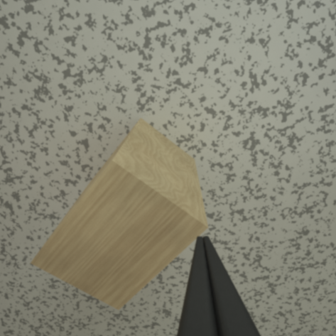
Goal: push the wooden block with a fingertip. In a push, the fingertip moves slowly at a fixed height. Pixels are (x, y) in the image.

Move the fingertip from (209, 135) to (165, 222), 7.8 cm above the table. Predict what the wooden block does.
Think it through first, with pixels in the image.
In the image, it goes mostly down.
The center of mass is at (131, 199). Projected to the push's height, it's at (120, 231).
The push's line passes right of the center of mass.
Pushing down, right of the center of mass, turns it clockwise.
Answer: It slides, and turns clockwise by about 15° (seen from above).
